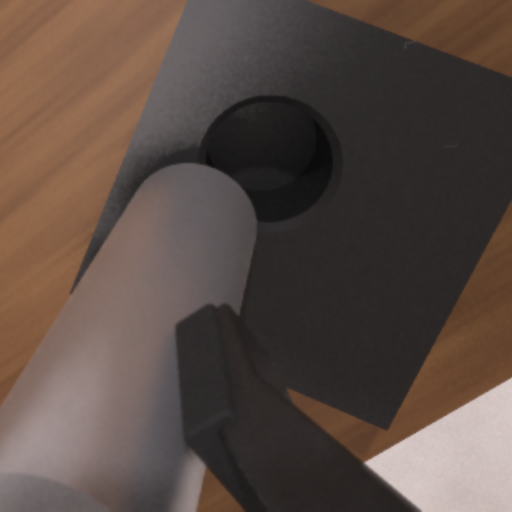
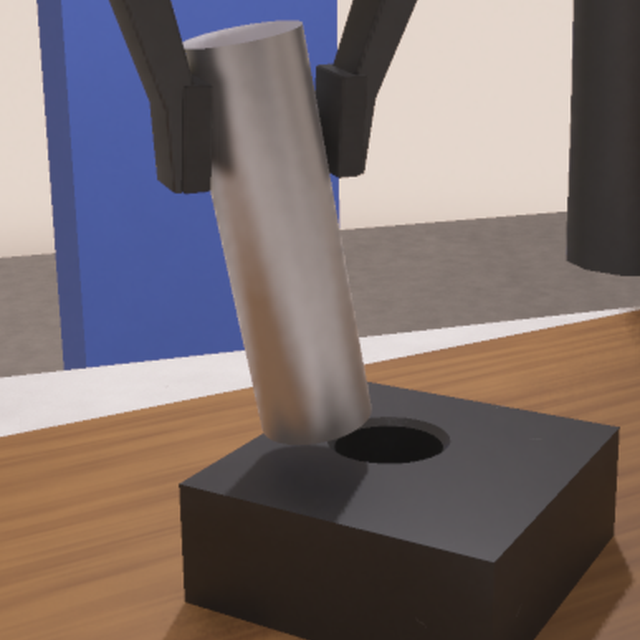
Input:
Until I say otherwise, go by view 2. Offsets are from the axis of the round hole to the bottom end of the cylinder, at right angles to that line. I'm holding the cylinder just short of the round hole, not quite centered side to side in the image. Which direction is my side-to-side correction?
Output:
Rightward.
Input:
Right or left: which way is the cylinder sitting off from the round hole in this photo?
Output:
left
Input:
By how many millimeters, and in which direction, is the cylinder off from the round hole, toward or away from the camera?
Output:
9.5 mm toward the camera
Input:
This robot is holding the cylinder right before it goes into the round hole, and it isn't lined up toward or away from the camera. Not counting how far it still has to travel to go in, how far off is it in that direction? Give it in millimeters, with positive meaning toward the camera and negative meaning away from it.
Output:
+9.5 mm
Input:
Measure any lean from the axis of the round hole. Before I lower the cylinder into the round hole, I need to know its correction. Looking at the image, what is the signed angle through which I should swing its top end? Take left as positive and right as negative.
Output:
-9°
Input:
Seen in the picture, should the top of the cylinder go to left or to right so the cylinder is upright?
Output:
right
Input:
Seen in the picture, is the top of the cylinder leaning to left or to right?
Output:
left
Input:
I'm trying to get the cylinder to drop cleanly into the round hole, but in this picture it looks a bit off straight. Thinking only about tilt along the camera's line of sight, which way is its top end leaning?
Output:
Toward the camera
